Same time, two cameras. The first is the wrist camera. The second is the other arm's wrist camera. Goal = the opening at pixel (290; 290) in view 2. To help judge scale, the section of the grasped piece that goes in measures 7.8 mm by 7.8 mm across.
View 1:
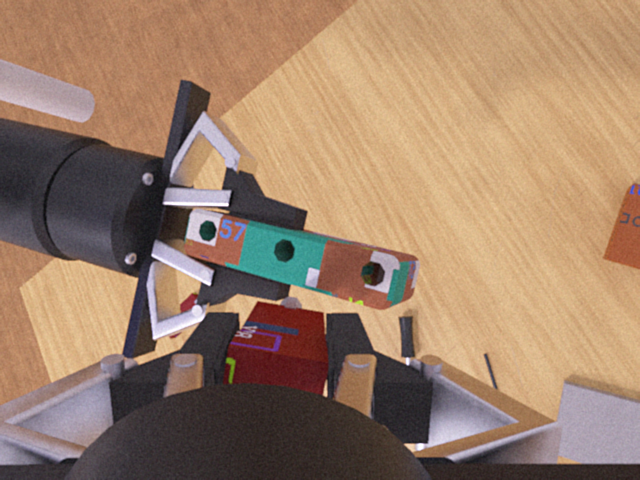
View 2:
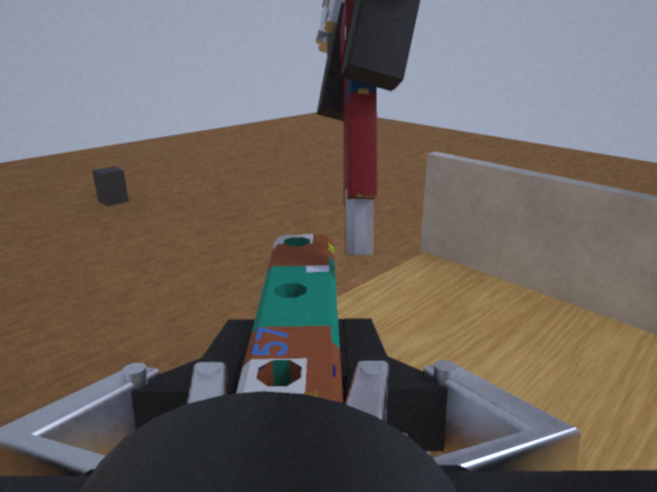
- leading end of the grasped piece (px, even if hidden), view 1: (291, 307)
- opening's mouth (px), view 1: (284, 250)
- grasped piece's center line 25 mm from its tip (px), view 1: (287, 324)
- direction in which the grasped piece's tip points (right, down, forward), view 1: [-0.02, -0.06, 1.00]
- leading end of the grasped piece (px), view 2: (359, 254)
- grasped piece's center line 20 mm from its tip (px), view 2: (359, 184)
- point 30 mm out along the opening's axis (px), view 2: (286, 179)
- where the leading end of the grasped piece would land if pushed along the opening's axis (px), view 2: (358, 273)
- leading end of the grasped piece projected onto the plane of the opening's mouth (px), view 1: (297, 305)
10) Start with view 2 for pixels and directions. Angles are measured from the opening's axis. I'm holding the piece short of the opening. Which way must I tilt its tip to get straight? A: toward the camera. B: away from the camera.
B
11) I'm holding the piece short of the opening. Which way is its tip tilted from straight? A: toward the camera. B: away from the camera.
A
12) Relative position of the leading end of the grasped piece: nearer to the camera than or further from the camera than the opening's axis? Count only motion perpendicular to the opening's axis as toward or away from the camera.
further
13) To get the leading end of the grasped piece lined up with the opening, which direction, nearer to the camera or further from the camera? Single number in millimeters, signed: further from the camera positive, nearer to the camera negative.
-10
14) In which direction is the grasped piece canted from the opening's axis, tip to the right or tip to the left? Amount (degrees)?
1° left
